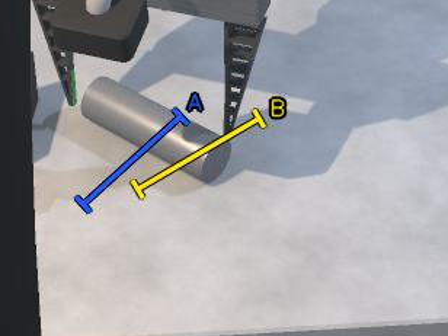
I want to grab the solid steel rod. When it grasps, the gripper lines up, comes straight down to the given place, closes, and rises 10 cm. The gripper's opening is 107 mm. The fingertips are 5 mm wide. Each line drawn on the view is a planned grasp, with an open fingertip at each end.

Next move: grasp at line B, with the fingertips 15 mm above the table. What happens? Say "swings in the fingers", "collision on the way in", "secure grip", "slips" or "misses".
swings in the fingers
